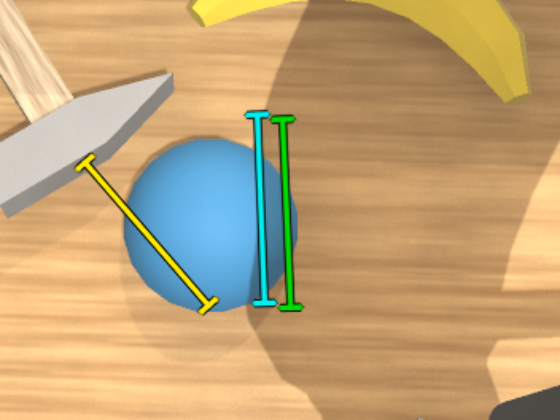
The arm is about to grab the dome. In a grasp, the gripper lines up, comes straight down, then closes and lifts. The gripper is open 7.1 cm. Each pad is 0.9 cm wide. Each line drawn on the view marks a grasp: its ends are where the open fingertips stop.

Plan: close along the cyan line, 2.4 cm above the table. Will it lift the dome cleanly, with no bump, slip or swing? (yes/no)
no
